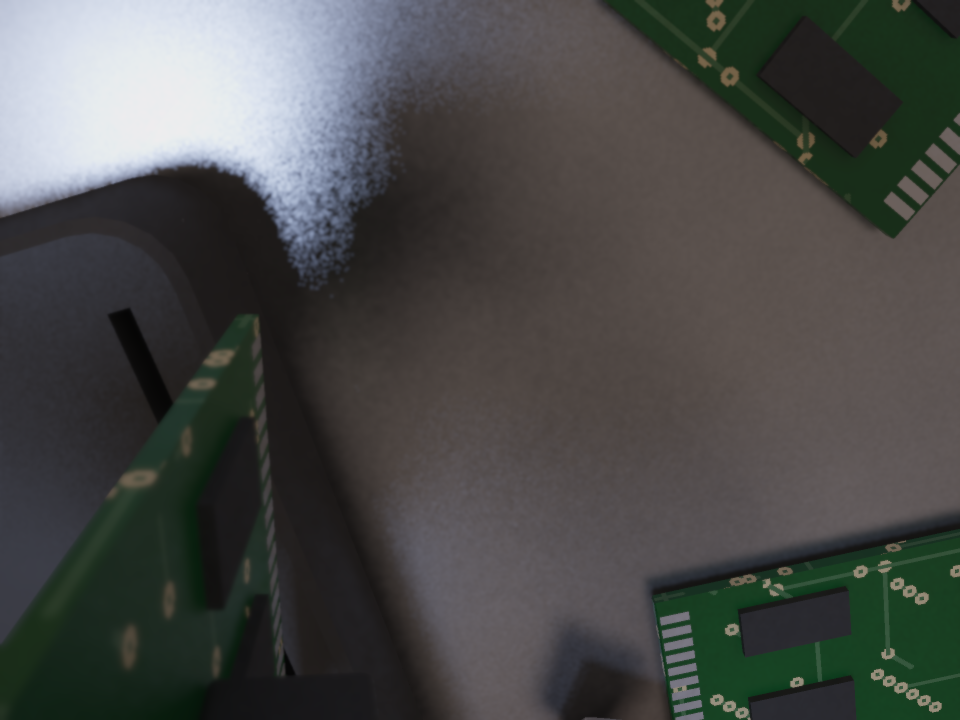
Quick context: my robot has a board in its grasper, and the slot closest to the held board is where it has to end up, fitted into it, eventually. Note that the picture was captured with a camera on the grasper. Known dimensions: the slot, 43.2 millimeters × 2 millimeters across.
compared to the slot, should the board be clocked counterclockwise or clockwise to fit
counterclockwise

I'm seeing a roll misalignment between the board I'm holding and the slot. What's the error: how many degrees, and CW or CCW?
16° CW

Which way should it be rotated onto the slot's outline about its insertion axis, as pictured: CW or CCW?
CCW

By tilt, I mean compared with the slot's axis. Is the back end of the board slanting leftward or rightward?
It slants leftward.

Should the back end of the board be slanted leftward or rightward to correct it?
It should be slanted rightward.

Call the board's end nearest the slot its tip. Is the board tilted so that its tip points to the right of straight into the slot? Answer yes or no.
yes

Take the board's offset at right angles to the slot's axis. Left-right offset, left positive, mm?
-5 mm

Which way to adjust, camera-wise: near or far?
Far.

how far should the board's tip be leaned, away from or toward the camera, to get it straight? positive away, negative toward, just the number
-3°
